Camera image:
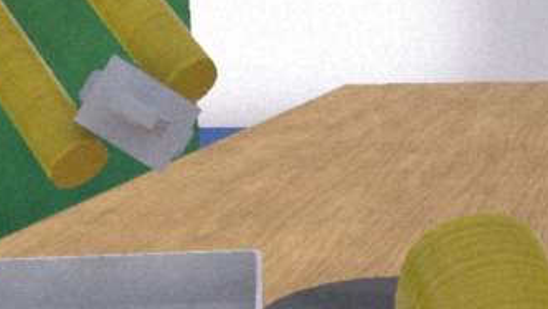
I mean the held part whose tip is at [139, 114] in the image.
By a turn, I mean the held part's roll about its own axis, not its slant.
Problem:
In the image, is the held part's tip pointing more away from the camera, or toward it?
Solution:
toward
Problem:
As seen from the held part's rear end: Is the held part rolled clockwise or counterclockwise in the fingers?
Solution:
clockwise
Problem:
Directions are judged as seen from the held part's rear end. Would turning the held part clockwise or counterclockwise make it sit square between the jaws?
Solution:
counterclockwise
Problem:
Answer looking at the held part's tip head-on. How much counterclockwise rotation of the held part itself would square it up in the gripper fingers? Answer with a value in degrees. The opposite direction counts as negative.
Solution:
-23
